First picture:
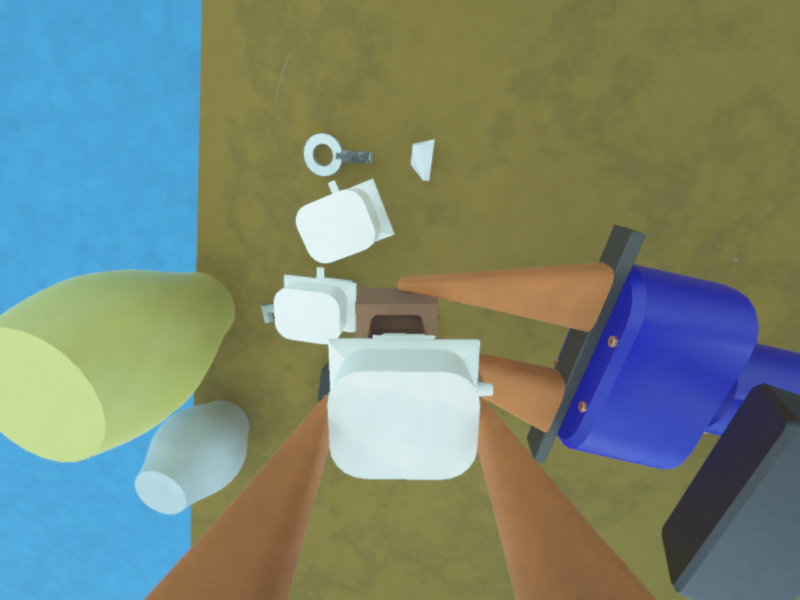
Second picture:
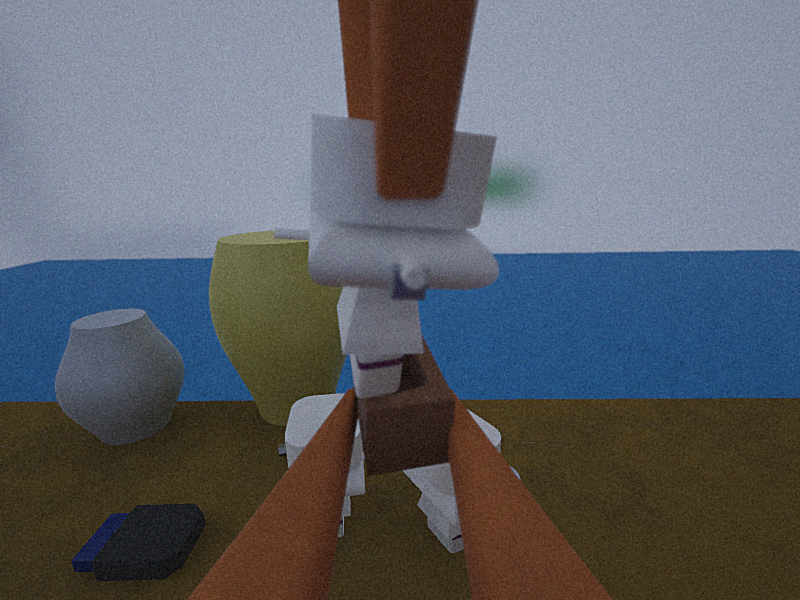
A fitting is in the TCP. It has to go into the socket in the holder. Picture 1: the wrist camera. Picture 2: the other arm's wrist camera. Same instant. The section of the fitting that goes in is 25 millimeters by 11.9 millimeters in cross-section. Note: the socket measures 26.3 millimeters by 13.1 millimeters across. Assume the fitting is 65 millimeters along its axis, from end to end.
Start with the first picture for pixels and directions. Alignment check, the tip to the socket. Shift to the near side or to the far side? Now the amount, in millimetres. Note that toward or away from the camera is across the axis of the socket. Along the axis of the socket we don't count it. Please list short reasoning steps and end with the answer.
The first picture: tip at (403, 345), socket at (396, 328)
The second picture: tip at (372, 370), socket at (397, 363)
Let g be the gap along the axis, d the offset away from the first picture's camera, and s the offset to the right in the first picture
s ≈ 3.4 mm
In the first picture it looks 7.3 mm out along the axis: 0.42 g + 0.91 d - 0.02 s = 7.3
In the second picture it looks -2.1 mm out along the axis: 0.82 g - 0.1 d - 0.56 s = -2.1
Solving: g = 0.7 mm, d = 7.8 mm
Answer: Near side, 7.8 mm
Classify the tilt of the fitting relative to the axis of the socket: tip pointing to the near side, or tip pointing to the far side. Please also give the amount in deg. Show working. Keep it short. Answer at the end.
Tip at (403, 345)
50 mm back along its center line: (403, 402)
If it were straight, that would be at (403, 414)
The difference has a component of 12.2 px to the near side
At about 2.53 px/mm, that's 12.2 / 2.53 = 4.8 mm
Its back end leans asin(4.8 / 50) = 6° that way, so its tip points to the far side
Answer: Far side, 6°
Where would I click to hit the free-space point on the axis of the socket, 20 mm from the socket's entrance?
(395, 349)
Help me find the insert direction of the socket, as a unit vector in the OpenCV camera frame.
[0.01, -0.35, 0.94]
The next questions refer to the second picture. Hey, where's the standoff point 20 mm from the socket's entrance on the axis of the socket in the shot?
(397, 303)
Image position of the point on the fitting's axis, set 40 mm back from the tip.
(385, 234)
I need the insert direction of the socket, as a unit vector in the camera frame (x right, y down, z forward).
[-0.01, 0.90, 0.43]
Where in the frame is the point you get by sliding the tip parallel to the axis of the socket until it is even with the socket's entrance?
(372, 372)
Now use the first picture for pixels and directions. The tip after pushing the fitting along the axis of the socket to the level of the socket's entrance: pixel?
(403, 344)
